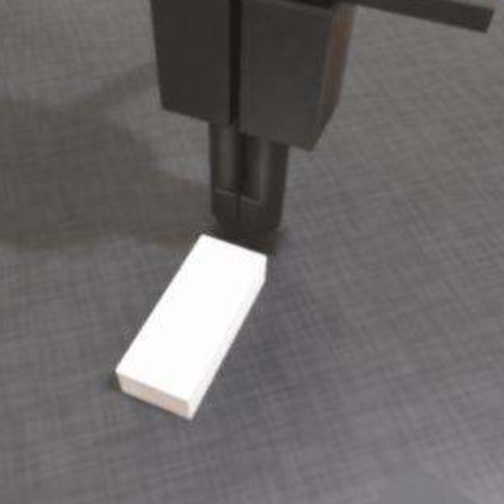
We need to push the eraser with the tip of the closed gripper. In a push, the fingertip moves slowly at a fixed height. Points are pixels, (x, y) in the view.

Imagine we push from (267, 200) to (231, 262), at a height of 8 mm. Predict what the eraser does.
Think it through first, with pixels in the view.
In the view, it goes mostly down.
The center of mass is at (196, 321).
The push's line passes through the center of mass.
Pushing down, through the center of mass, slides it with almost no turn.
Answer: It slides along with almost no turn.
